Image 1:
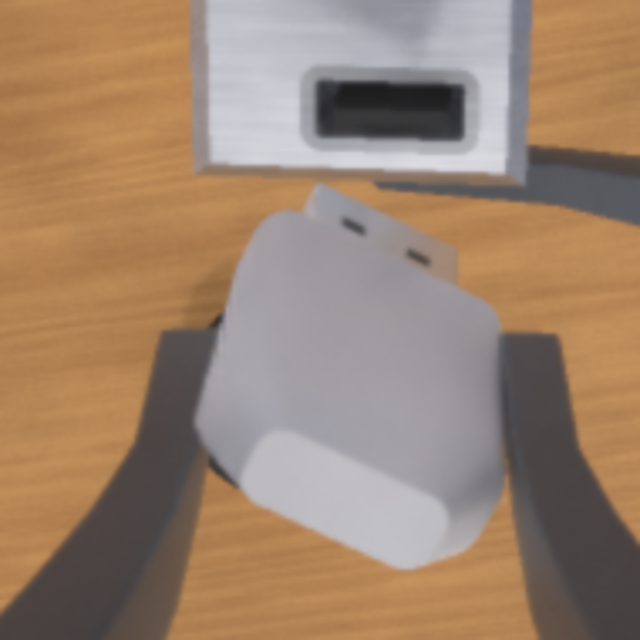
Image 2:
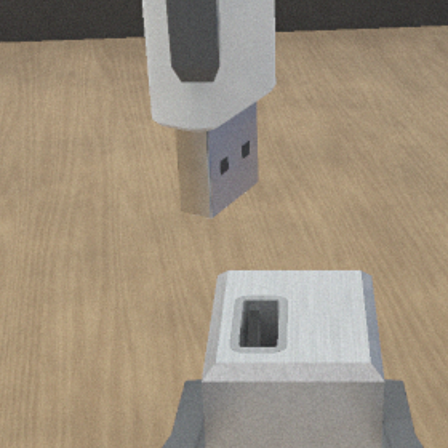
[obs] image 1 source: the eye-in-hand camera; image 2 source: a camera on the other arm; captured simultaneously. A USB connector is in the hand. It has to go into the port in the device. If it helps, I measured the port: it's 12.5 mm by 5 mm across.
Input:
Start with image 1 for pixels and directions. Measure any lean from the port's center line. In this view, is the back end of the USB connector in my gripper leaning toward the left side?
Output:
No
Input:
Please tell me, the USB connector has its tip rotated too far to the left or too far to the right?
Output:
Too far to the left.
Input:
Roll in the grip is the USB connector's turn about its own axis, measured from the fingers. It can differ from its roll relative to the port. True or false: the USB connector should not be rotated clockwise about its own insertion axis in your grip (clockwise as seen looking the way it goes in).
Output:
True
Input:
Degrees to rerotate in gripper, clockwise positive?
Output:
-26°
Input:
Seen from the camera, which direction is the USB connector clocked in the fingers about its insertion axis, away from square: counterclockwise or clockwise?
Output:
clockwise
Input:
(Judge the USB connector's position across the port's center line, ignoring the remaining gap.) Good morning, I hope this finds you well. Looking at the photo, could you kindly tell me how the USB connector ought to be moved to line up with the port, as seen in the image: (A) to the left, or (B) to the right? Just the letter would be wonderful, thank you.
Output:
A
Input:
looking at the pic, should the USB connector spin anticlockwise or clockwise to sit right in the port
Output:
anticlockwise
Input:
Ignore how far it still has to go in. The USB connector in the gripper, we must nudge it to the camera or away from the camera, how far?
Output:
To the camera, 4.3 mm.
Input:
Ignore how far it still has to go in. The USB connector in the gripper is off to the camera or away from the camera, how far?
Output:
Away from the camera, 4.3 mm.
